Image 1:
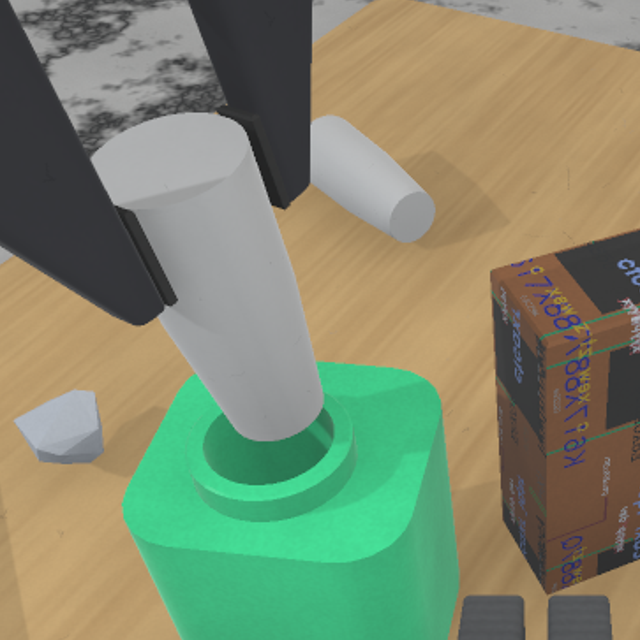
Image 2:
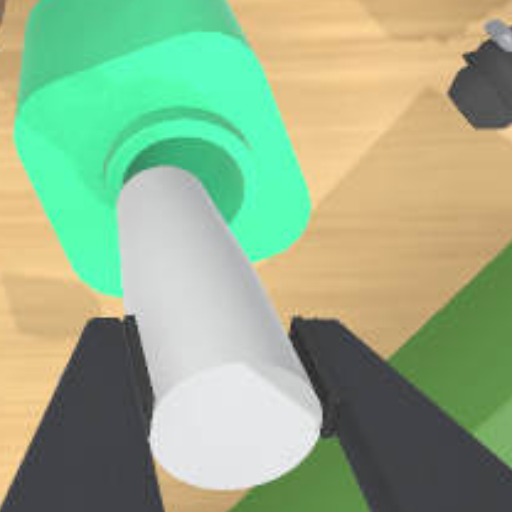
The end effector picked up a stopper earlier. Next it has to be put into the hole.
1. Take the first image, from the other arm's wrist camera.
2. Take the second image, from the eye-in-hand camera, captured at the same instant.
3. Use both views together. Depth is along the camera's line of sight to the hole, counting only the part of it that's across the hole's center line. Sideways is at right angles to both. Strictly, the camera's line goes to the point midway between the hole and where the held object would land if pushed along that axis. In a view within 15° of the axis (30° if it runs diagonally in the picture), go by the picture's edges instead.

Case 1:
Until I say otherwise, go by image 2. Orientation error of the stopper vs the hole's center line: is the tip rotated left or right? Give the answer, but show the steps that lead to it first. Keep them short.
Tip at [161, 204]
30 mm back along its center line: [203, 333]
If it were straight, that would be at [183, 322]
The difference has a component of 17.4 px right
At about 7.39 px/mm, that's 17.4 / 7.39 = 2.4 mm
Its rear end leans asin(2.4 / 30) = 5° that way, so its tip points left
Answer: Left
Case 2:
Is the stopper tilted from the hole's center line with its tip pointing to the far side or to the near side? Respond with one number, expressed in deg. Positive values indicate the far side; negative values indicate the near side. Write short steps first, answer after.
Tip at [161, 204]
30 mm back along its center line: [203, 333]
If it were straight, that would be at [183, 322]
The difference has a component of 15.5 px to the far side
At about 6.04 px/mm, that's 15.5 / 6.04 = 2.6 mm
Its rear end leans asin(2.6 / 30) = 5° that way, so its tip points to the near side
Answer: -5
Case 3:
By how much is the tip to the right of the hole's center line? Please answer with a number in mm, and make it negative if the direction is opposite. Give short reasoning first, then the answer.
Tip at [161, 204], hole at [182, 190]
Gap along the axis ≈ 3.3 mm
Pushed straight in, it lands at [159, 193]
Its miss has a component of 23.5 px left
Scale that way ≈ 5.91 px/mm
Offset = 23.5 / 5.91 = 4.0 mm
Answer: -4.0
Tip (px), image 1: [277, 406]
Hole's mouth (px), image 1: [269, 437]
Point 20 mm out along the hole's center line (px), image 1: [241, 341]
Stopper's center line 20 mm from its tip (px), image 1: [235, 312]
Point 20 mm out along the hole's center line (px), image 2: [199, 260]
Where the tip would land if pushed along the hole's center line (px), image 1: [281, 421]
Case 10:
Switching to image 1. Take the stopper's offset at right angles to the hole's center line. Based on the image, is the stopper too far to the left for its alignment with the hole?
No
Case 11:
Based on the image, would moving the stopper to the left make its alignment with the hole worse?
No
